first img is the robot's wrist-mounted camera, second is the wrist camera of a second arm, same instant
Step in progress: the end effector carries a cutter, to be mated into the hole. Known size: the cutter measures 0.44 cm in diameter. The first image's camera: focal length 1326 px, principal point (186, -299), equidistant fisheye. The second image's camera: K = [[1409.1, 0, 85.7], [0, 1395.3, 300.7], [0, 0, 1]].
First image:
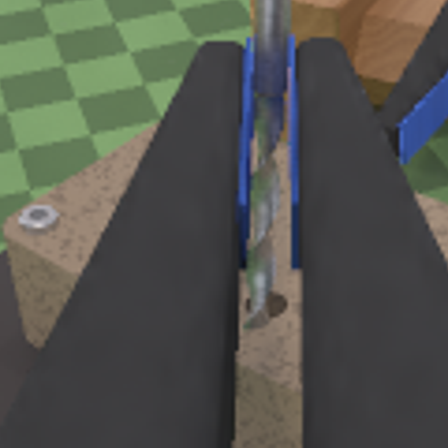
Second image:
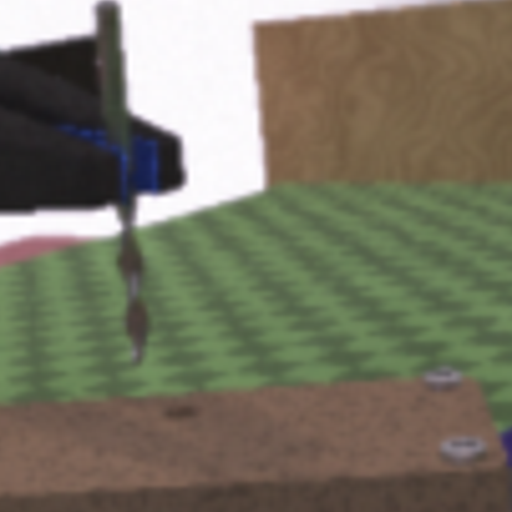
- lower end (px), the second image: (139, 358)
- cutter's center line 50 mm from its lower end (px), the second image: (112, 72)
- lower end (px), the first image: (256, 325)
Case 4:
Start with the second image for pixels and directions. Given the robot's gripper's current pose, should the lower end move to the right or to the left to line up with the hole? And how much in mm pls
right, 5.7 mm
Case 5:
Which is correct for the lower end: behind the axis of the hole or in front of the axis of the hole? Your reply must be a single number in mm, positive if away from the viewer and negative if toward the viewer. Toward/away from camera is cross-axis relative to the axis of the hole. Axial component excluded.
10.8
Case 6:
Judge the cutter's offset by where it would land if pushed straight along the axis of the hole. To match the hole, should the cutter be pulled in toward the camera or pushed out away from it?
Pulled in
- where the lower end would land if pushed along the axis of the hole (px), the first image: (259, 362)
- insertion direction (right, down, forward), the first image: [0.09, 0.96, 0.26]
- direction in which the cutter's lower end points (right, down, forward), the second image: [0.10, 0.89, 0.45]
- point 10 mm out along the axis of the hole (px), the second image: (173, 353)
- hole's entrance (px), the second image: (180, 413)
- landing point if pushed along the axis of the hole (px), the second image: (143, 398)
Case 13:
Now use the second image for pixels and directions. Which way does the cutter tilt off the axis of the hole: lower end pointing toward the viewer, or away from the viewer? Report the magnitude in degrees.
away, 14.7°
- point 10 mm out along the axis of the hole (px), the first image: (261, 252)
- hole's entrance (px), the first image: (265, 305)
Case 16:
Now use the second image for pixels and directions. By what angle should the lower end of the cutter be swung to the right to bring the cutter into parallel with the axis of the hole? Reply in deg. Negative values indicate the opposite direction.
1.1
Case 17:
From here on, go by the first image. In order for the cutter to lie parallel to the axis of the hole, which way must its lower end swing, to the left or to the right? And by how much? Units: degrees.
right, 7.4°
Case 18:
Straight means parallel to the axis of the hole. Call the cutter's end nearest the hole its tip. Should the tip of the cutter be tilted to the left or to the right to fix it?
The tip should be tilted to the right.
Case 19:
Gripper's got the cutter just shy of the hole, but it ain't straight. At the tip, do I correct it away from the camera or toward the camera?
Away
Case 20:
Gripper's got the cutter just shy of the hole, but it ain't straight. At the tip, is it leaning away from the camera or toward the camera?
Toward
